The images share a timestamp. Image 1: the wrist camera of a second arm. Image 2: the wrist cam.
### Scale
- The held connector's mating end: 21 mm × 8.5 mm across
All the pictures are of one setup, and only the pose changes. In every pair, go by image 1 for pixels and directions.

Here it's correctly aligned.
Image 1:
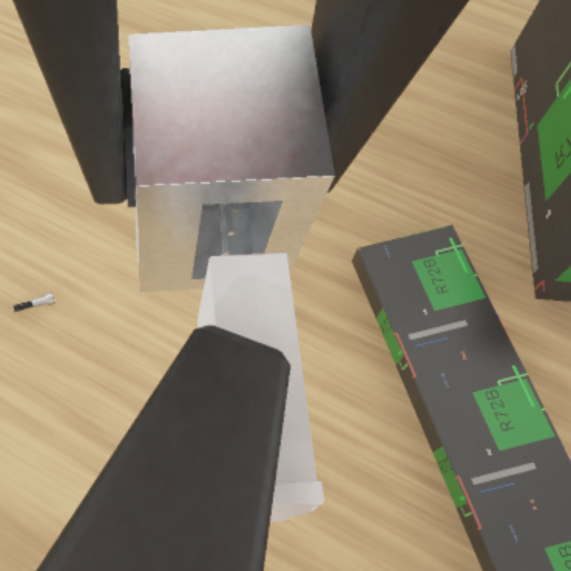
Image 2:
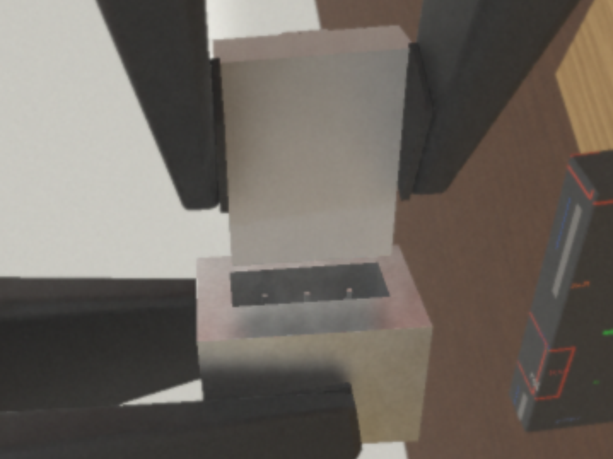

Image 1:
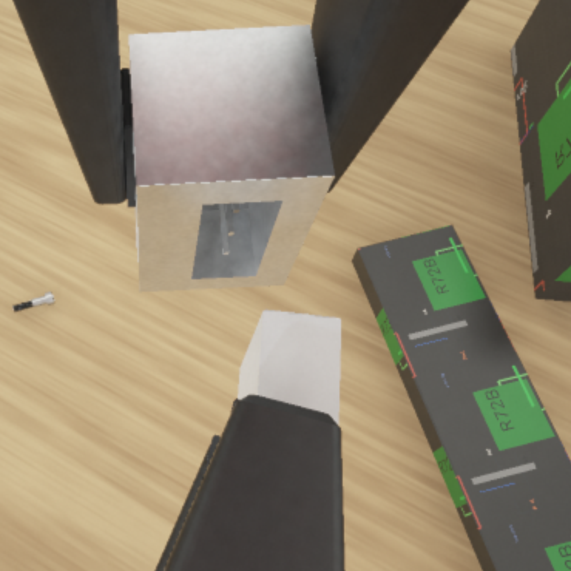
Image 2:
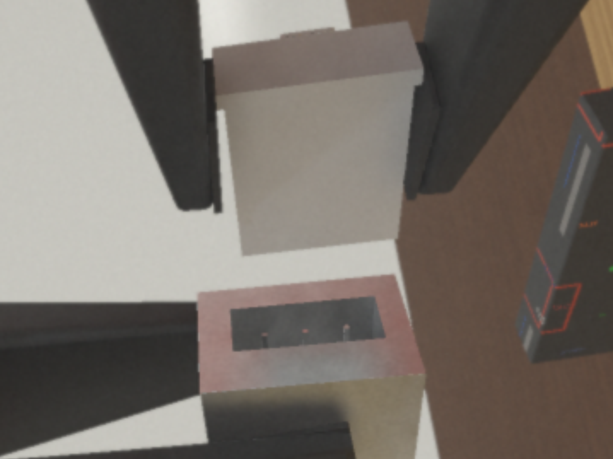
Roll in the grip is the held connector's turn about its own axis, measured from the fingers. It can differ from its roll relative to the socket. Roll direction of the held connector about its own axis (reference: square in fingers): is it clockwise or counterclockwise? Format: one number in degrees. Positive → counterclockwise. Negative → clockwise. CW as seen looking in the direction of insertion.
1

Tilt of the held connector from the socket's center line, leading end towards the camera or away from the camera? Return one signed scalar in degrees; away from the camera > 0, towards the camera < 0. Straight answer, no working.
3

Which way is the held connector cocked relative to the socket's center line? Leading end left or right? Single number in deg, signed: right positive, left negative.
10
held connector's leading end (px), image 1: [285, 344]
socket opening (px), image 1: [232, 244]
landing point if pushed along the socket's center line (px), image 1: [273, 249]
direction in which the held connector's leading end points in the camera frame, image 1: [0.14, -0.92, 0.37]

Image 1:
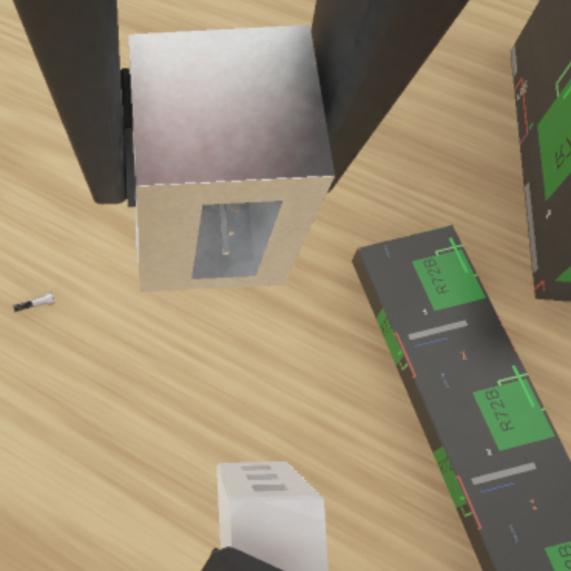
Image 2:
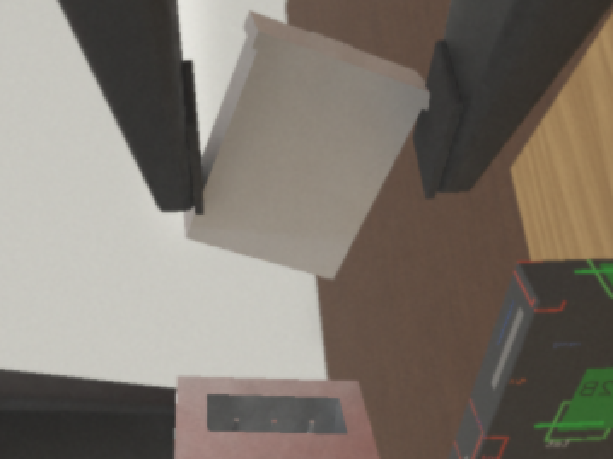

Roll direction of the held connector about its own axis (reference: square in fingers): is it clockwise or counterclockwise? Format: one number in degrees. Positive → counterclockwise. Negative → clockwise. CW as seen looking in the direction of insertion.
3

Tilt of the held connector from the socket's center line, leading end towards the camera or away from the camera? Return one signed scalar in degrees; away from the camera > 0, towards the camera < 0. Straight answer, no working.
-17

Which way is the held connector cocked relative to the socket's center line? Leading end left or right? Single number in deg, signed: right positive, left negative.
3
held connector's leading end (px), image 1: [262, 476]
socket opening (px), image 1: [232, 244]
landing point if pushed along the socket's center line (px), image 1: [235, 225]
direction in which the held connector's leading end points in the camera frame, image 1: [-0.04, -1.00, 0.06]

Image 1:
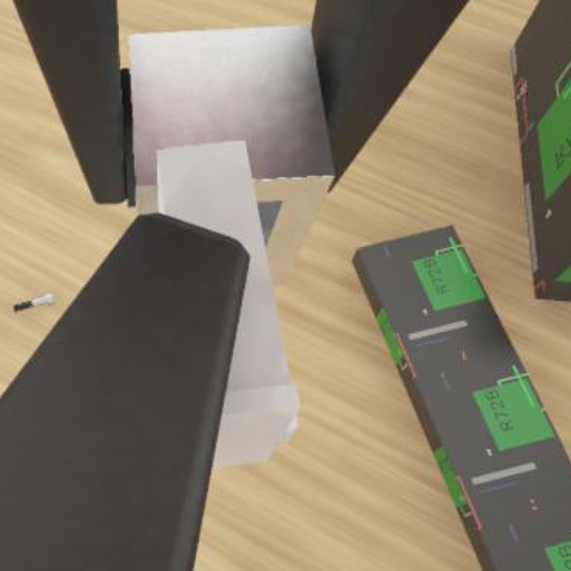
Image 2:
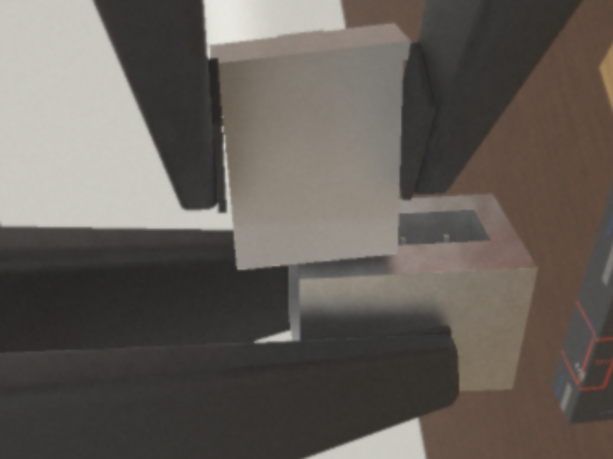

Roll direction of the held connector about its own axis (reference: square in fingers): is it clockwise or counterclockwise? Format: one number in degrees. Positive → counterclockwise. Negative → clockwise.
0

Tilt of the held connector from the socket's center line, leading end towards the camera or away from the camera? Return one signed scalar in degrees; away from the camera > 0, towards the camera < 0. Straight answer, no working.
2

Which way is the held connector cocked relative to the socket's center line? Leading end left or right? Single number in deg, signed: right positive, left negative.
-3
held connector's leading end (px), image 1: [196, 199]
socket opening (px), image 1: [232, 244]
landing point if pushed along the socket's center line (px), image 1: [196, 194]
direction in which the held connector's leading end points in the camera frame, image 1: [-0.09, -0.92, 0.39]

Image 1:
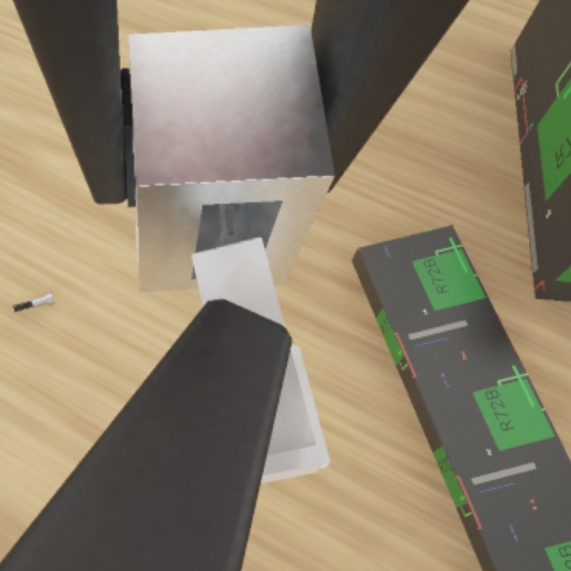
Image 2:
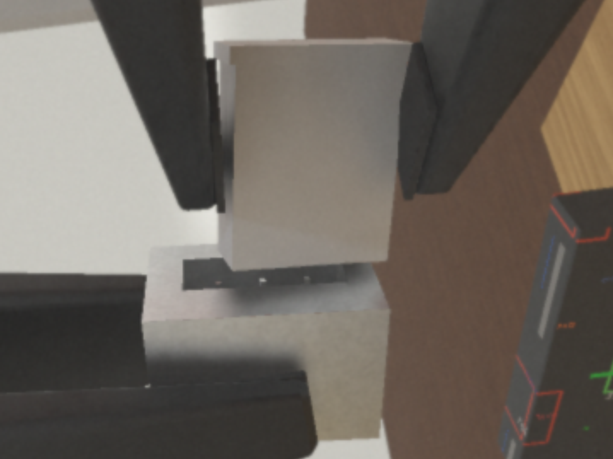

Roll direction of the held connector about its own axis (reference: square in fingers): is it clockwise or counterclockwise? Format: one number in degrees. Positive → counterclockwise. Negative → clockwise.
12

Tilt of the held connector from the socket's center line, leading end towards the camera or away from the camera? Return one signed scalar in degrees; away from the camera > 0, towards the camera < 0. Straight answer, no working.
-5

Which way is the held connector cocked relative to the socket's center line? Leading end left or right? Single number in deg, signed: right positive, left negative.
-7
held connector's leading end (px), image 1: [232, 271]
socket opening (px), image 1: [232, 244]
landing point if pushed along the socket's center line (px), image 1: [231, 261]
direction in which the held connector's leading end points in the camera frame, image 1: [-0.18, -0.94, 0.30]
